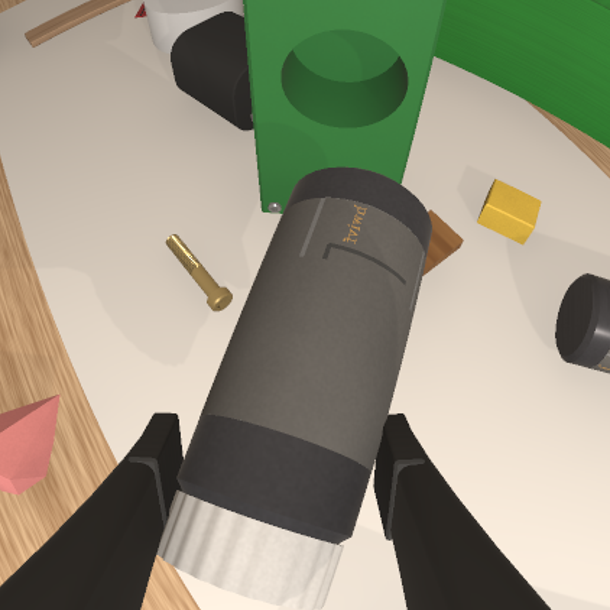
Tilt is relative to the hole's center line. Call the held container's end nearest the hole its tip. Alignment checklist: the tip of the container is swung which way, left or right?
right
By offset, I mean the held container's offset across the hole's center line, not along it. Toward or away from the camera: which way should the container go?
Toward the camera
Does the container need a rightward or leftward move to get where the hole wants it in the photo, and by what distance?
Leftward, 5.6 mm
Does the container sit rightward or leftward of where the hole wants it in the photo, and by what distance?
Rightward, 5.6 mm
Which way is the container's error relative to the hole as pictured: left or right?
Right
